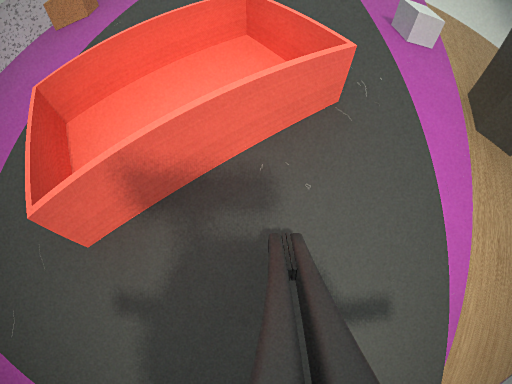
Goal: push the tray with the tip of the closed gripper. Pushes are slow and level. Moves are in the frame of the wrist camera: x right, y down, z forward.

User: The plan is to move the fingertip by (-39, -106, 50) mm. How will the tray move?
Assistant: It slides, and turns counterclockwise by about 25° (seen from above).

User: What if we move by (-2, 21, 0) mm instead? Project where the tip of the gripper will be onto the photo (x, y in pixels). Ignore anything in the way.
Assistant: (279, 282)
